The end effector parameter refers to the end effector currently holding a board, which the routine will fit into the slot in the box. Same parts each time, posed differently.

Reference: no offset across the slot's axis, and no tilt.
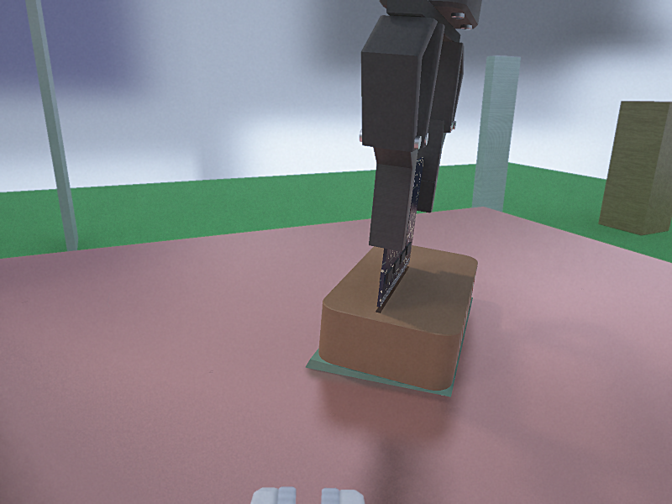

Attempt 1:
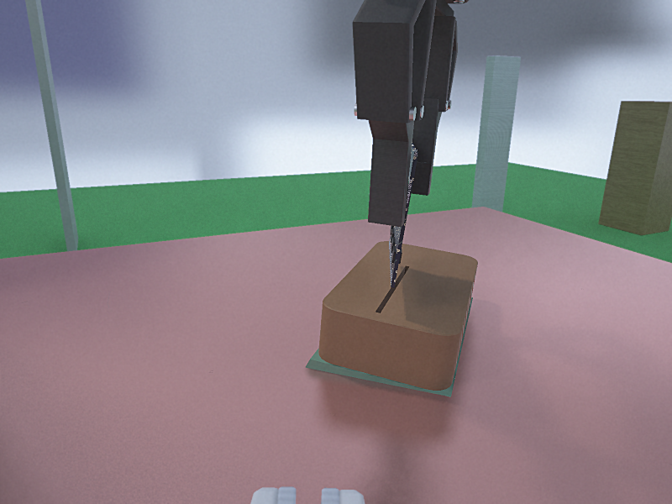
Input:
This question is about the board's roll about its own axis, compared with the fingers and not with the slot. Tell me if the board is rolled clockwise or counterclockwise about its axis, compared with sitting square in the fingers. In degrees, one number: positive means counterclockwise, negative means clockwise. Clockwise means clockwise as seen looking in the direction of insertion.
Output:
14

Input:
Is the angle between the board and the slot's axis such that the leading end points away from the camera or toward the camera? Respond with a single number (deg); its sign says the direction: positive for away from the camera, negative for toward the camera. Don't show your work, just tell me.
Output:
-1

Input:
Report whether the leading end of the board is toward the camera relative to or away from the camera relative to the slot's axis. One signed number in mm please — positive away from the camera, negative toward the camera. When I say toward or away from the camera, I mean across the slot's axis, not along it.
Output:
0.9

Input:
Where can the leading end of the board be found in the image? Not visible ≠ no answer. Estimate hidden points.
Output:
(391, 262)

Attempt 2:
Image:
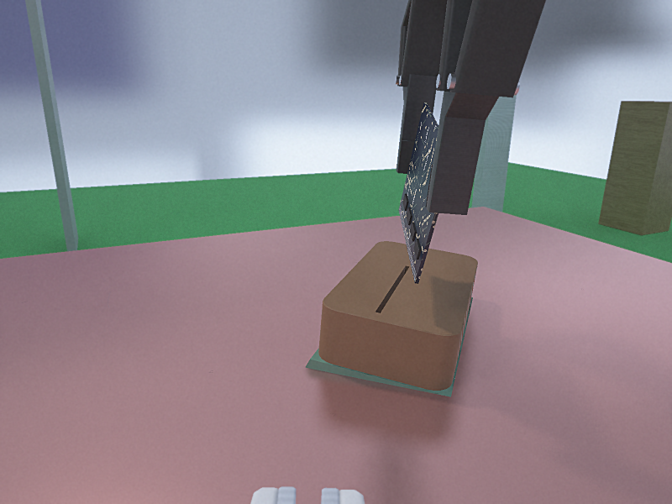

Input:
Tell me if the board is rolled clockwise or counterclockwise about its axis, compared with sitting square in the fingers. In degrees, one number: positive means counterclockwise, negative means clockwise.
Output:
0

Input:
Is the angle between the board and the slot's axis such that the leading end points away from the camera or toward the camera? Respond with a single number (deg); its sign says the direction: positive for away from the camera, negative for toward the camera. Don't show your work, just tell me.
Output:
14

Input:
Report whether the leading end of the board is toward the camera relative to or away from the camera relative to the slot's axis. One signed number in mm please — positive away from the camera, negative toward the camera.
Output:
-0.6

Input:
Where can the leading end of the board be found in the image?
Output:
(407, 243)
